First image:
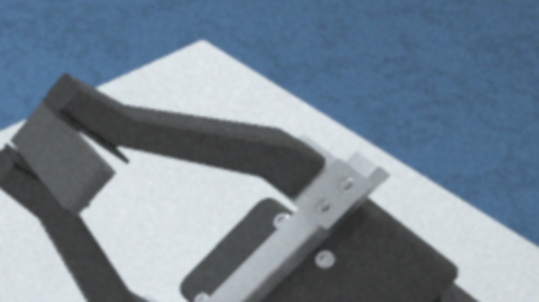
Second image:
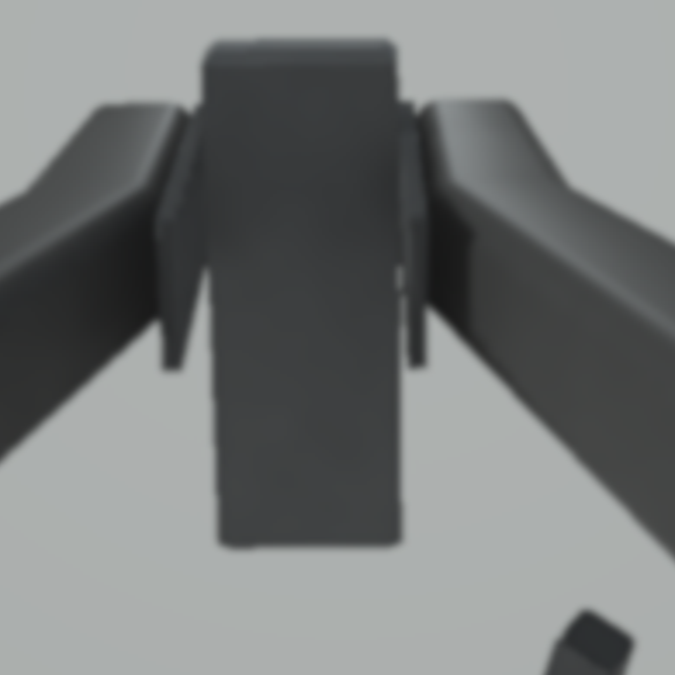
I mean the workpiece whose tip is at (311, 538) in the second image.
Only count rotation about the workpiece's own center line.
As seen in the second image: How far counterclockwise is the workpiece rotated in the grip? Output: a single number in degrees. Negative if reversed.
0
